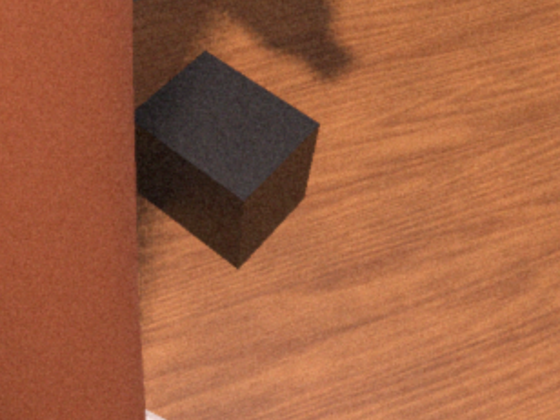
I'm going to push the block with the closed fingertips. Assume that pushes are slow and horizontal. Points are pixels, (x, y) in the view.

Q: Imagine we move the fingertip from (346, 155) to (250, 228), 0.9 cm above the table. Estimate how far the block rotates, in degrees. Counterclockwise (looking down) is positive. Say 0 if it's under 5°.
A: -33
